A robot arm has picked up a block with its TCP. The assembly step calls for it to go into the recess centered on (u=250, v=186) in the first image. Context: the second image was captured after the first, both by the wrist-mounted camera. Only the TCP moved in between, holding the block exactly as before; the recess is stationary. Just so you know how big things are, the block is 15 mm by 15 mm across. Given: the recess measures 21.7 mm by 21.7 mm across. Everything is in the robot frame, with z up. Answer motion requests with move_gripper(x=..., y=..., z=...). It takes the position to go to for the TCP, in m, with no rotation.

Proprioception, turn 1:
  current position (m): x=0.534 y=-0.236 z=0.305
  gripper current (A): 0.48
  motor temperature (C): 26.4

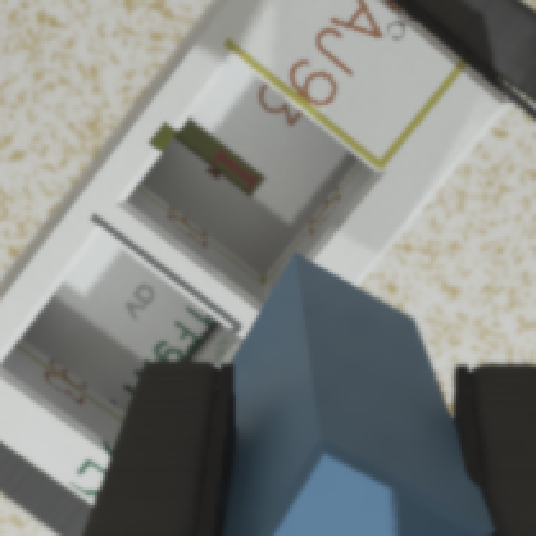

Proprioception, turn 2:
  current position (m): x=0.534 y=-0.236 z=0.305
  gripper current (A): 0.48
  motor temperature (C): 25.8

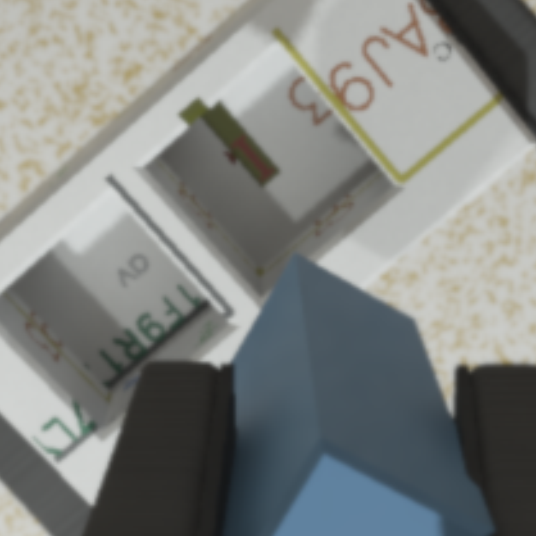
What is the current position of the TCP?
x=0.534 y=-0.236 z=0.305
